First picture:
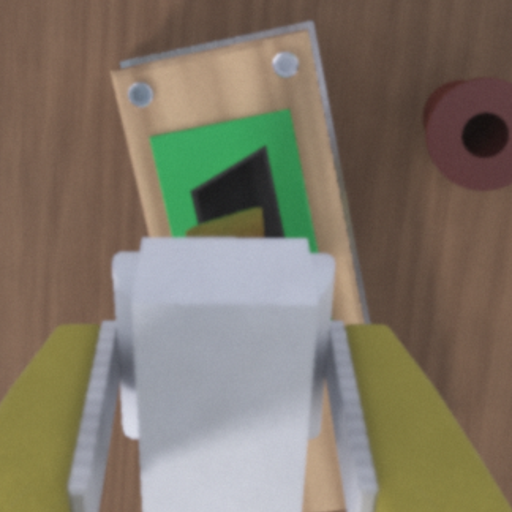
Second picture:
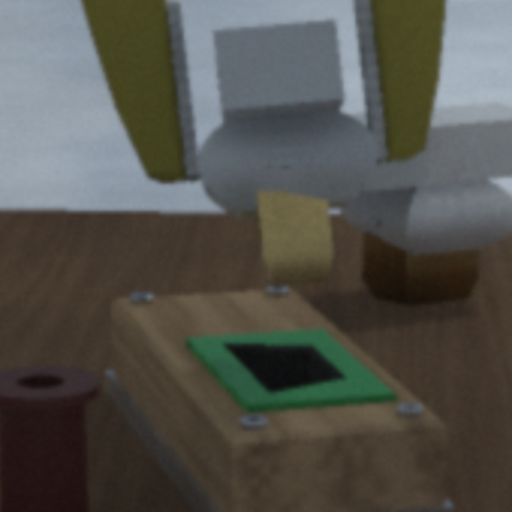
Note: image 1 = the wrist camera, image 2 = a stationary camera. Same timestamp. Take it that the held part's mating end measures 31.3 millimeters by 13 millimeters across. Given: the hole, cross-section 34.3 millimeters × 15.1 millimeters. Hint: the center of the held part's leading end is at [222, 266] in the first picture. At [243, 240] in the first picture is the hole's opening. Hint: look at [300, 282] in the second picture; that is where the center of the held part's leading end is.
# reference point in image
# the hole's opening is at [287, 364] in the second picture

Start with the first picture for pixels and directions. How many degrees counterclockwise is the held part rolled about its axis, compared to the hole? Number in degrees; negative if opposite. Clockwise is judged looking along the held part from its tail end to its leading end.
-14
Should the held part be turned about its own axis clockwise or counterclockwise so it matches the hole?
Counterclockwise
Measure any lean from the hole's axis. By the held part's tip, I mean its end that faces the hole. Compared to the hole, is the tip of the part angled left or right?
Left.
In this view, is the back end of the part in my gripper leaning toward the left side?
No
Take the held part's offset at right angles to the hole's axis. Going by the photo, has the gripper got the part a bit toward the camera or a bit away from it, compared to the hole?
A bit away from the camera, 1 mm.
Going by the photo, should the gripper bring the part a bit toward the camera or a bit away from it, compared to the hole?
A bit toward the camera, 1 mm.
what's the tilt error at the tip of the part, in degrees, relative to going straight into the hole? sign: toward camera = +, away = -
+14°
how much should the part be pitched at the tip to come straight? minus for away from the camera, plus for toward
-14°
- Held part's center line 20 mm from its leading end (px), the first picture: [222, 336]
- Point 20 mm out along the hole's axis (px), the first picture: [234, 271]
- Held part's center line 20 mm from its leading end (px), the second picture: [288, 179]
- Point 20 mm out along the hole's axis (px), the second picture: [287, 264]
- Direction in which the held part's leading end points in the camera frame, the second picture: [0.11, 0.99, 0.05]
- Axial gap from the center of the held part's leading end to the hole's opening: 16 mm
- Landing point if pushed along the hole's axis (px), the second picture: [300, 364]
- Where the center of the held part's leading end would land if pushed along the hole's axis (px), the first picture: [230, 240]
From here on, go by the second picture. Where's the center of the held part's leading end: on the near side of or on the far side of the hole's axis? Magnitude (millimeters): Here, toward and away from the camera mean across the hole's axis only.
0 mm
